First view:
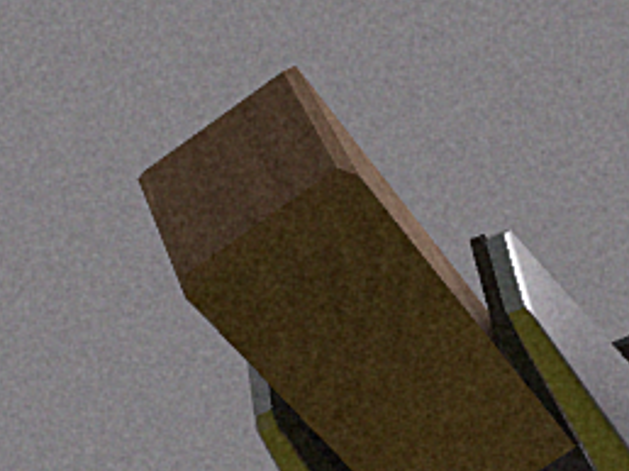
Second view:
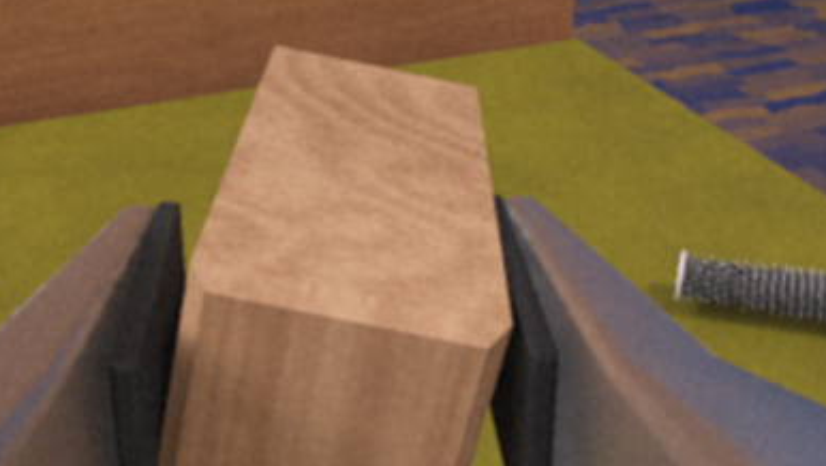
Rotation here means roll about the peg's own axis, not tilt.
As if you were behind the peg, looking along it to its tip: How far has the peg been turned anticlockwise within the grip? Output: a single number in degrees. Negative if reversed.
-12
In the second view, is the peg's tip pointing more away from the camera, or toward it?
away
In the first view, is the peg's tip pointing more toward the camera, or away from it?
toward
